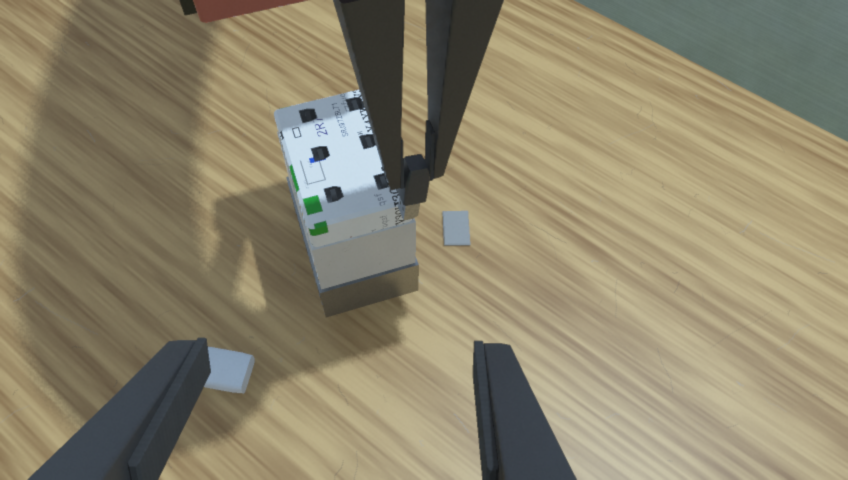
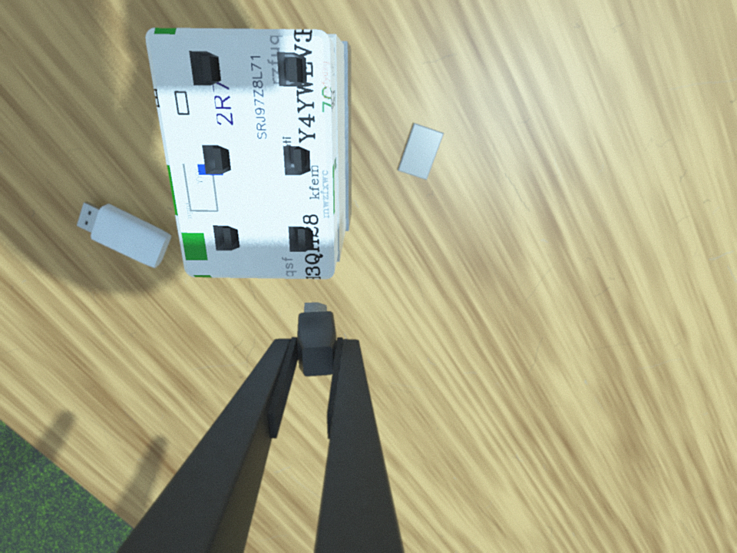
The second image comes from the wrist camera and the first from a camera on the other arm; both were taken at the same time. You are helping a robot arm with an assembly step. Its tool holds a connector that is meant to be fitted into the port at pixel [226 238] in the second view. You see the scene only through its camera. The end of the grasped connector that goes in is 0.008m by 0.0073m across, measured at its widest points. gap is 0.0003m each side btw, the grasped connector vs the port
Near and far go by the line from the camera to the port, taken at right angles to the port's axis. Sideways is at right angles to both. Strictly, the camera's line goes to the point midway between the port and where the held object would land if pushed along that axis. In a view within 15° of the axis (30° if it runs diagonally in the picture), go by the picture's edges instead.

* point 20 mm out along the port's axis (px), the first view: (329, 168)
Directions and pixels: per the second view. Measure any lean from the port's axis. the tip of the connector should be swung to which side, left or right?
right
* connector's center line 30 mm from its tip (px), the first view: (415, 166)
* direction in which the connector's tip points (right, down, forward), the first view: [-0.11, 0.61, 0.78]
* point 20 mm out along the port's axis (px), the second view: (205, 261)
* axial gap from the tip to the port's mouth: 5.5 mm
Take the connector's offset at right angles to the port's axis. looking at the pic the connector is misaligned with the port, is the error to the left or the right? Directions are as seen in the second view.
to the right
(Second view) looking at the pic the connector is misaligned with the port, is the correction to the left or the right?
to the left
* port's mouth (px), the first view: (333, 193)
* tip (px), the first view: (408, 212)
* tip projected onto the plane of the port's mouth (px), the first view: (408, 219)
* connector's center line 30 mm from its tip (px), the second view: (317, 357)
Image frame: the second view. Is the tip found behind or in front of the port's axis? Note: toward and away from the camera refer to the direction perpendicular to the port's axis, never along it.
behind
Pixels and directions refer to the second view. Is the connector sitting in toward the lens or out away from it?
out
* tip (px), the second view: (315, 313)
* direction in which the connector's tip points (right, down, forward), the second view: [-0.13, -0.32, 0.94]
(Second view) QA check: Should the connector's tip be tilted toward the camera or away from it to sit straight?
The tip should be tilted 8° toward the camera.
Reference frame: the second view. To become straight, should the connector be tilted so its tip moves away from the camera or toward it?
It should be tilted so its tip moves toward the camera.
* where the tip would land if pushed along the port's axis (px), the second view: (317, 305)
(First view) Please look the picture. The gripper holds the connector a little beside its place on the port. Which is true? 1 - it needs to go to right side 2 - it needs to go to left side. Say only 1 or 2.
2
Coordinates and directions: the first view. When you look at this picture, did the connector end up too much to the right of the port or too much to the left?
right
